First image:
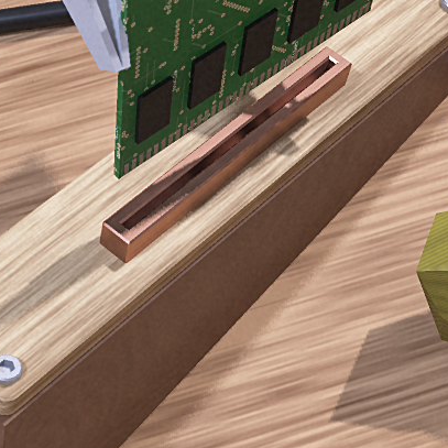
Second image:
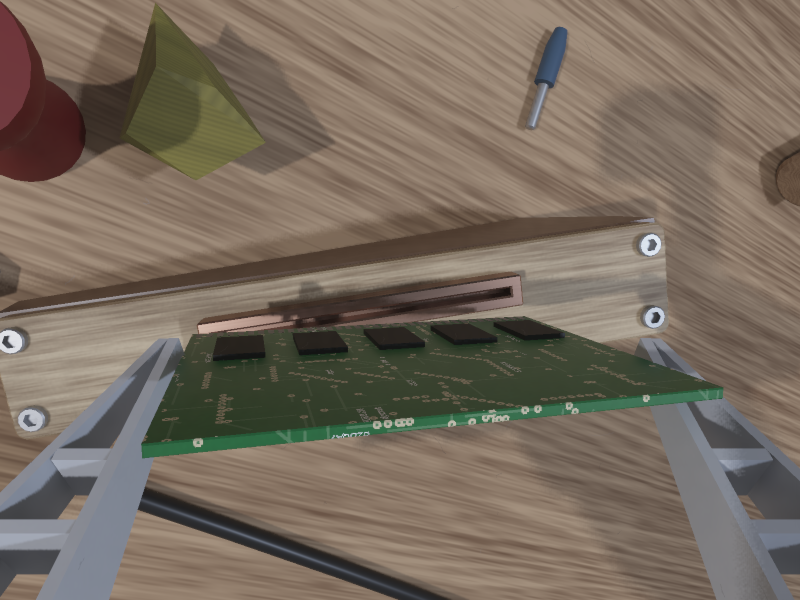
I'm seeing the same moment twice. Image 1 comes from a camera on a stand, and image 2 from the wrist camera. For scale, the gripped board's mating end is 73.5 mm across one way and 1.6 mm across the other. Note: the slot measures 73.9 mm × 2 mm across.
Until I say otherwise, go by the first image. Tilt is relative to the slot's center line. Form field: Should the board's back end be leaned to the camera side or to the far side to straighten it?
The back end should be leaned 7° to the far side.
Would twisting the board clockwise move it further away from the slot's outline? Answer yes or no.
Yes
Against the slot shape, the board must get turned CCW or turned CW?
CCW
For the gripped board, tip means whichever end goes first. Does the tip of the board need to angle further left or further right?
Further left
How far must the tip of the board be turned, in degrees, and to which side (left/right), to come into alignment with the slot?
3 degrees, left
